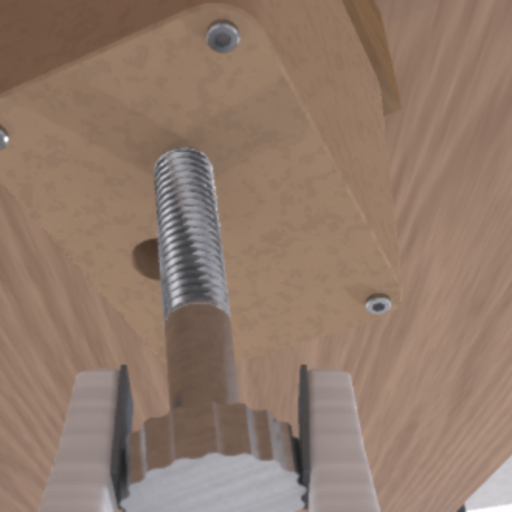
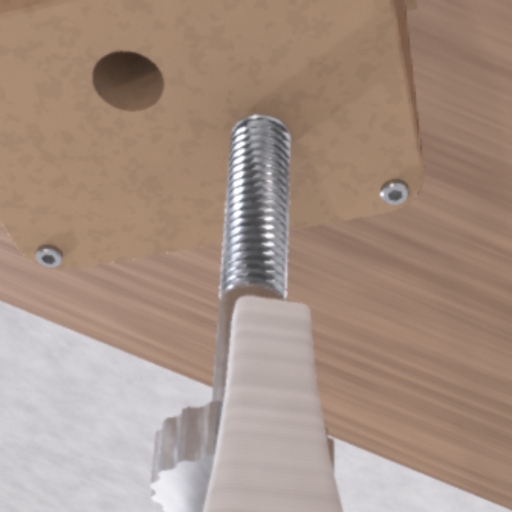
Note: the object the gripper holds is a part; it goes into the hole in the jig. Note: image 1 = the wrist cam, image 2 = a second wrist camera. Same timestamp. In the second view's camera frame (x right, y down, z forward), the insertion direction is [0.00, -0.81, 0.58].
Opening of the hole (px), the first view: (161, 259)
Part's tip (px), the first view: (183, 169)
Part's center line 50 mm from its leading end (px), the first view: (205, 415)
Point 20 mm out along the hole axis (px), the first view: (154, 344)
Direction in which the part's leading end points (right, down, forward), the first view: [-0.10, -0.81, 0.58]
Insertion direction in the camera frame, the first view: [0.00, -0.81, 0.58]
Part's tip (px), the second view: (261, 135)
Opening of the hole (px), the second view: (128, 81)
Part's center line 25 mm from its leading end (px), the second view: (254, 257)
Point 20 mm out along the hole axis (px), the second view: (115, 169)
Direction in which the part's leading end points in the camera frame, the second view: [0.02, -0.87, 0.49]
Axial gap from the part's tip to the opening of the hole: 1 mm
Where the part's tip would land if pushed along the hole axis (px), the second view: (261, 132)
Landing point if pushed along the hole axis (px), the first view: (183, 166)
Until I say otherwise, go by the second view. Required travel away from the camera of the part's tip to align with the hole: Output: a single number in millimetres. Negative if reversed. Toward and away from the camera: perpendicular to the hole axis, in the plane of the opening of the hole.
-7
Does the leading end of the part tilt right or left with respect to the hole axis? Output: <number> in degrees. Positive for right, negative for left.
0
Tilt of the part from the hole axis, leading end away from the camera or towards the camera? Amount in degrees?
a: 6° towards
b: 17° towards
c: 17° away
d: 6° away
a
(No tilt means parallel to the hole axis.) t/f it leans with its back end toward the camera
false
